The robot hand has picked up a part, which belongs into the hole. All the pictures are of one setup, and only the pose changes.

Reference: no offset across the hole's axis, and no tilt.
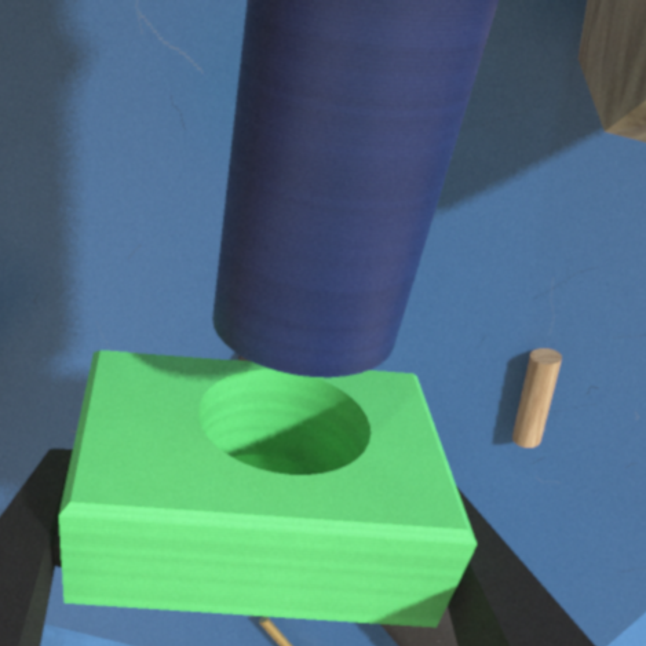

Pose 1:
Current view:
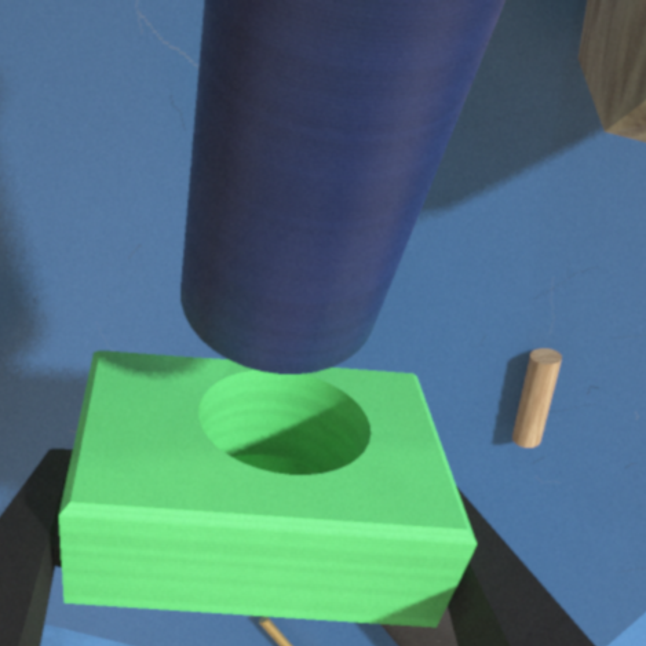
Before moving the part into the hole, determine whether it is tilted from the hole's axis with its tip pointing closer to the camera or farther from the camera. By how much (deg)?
16.2° farther
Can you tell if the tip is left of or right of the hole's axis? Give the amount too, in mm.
4.3 mm left
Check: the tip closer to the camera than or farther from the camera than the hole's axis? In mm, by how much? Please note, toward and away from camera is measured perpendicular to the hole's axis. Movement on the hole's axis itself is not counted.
5.7 mm closer
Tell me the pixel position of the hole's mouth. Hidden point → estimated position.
(284, 418)
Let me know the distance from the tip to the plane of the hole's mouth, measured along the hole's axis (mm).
24.4

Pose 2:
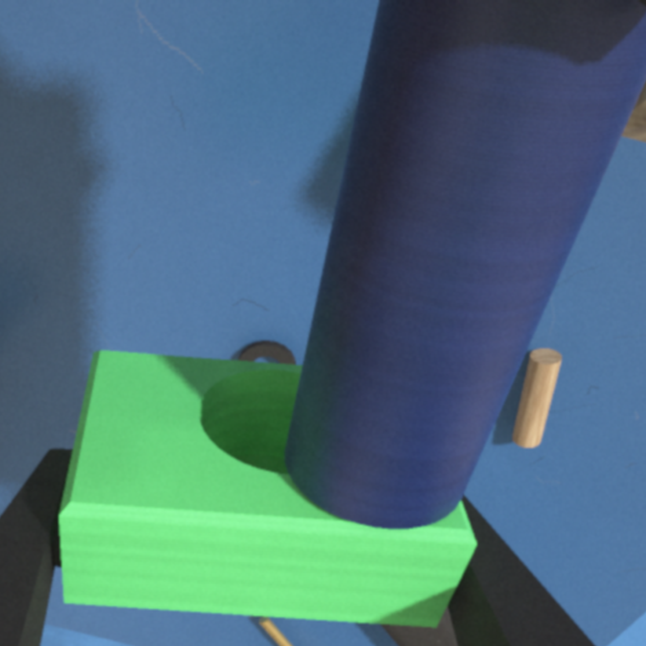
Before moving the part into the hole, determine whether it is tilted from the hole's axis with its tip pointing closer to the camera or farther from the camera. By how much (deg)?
0.0°
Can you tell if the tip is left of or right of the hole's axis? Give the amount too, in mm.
15.6 mm right
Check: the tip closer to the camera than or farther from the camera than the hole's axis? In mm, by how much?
8.4 mm closer
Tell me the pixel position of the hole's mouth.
(284, 418)
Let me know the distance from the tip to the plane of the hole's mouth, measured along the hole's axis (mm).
1.1

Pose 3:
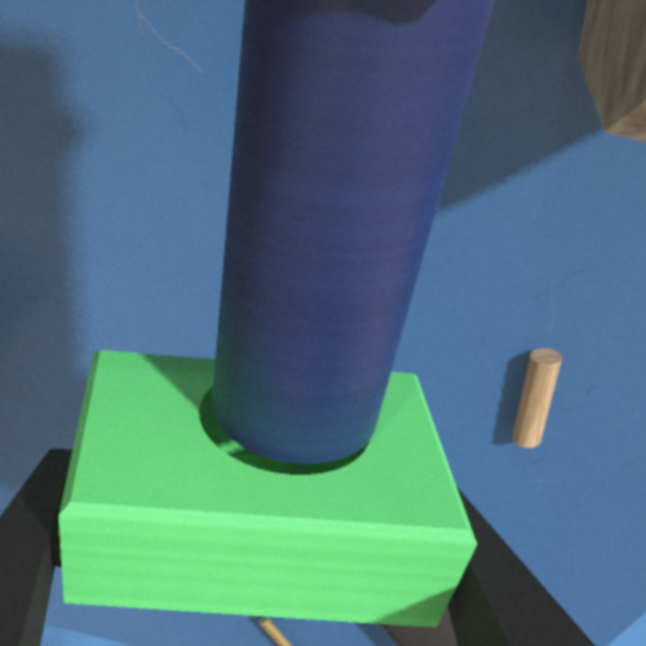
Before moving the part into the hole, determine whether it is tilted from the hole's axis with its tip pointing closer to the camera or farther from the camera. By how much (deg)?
1.3° farther
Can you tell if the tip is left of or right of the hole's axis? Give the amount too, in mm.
1.2 mm right
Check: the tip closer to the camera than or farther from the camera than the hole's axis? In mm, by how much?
1.8 mm farther
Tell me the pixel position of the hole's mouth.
(284, 418)
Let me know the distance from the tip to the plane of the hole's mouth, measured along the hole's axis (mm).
1.0

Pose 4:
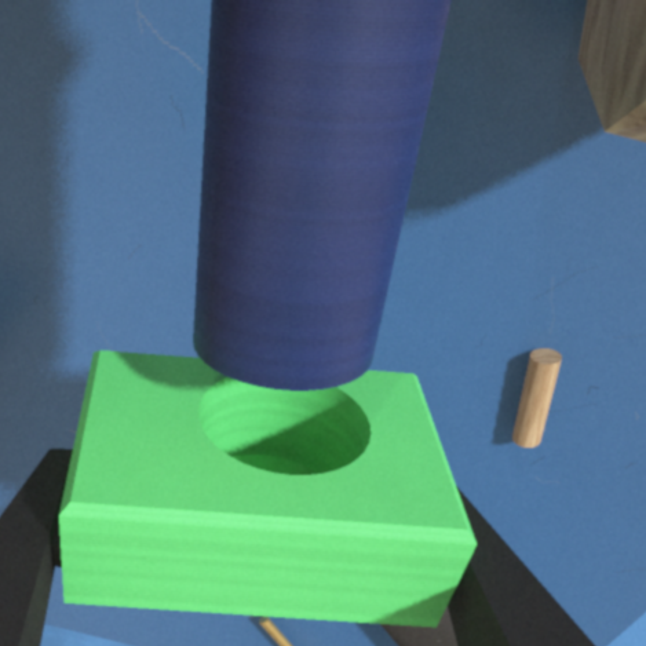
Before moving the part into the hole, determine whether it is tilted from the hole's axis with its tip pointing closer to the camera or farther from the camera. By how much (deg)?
4.4° closer
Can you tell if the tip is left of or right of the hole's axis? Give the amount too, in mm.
2.6 mm left
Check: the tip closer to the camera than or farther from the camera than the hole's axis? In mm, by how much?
0.8 mm closer
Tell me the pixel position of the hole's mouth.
(284, 418)
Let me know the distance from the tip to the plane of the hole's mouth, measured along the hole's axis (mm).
14.1

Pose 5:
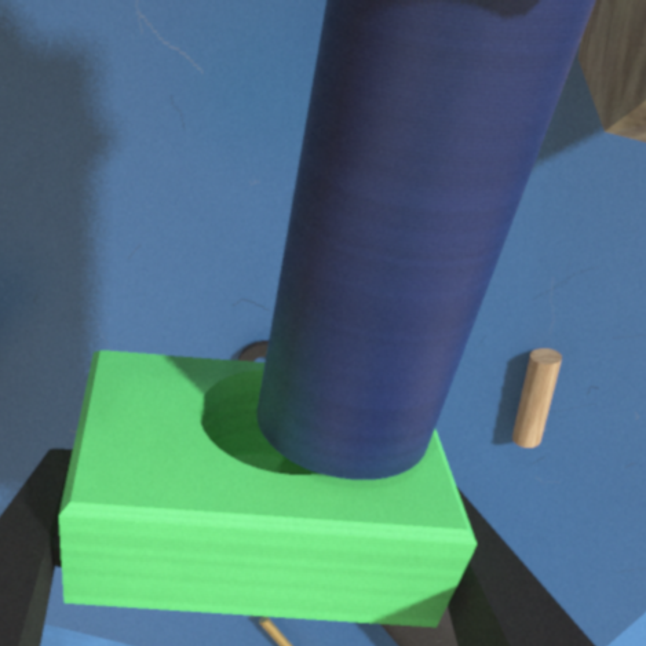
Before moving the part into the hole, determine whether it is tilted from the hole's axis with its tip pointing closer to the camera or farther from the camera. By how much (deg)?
0.0°
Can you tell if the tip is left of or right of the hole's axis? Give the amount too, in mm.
9.3 mm right
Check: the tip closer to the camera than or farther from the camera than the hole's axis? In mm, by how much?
1.9 mm closer
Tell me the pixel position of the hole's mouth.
(284, 418)
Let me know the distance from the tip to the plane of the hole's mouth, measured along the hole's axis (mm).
2.8

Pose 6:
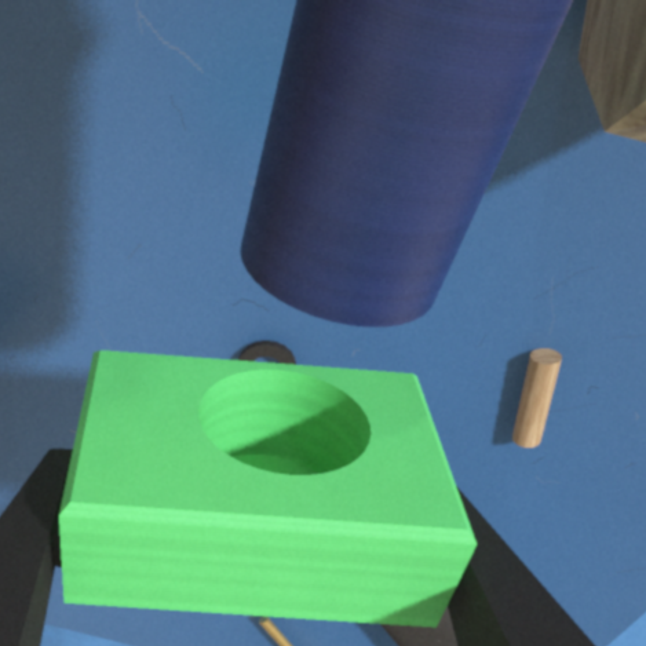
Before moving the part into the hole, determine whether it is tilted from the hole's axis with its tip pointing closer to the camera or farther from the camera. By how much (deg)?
3.4° farther
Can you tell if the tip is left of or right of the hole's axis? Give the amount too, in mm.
3.2 mm right
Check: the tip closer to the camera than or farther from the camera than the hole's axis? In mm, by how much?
2.8 mm closer
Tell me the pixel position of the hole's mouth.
(284, 418)
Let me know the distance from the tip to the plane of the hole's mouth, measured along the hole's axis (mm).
29.1

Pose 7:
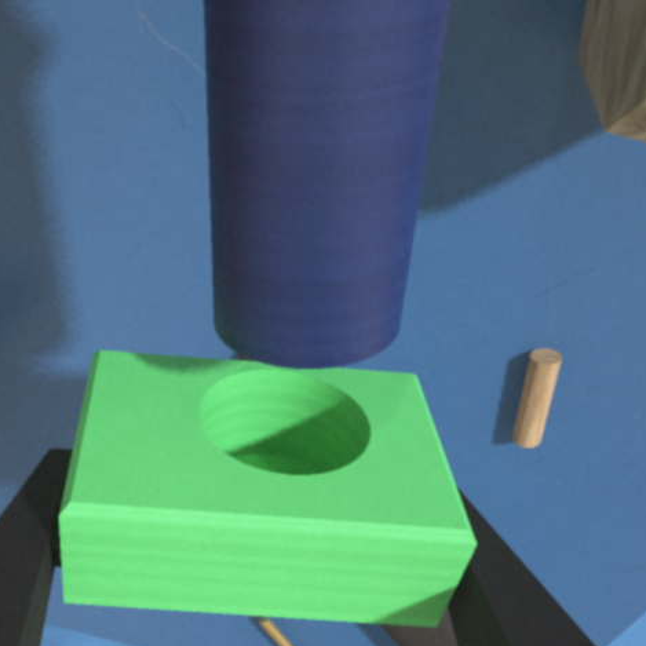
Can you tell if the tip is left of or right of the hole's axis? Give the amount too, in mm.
0.2 mm right
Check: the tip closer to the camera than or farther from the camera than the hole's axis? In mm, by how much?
0.0 mm
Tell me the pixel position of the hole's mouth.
(284, 418)
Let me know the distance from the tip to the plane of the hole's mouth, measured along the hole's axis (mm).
18.8
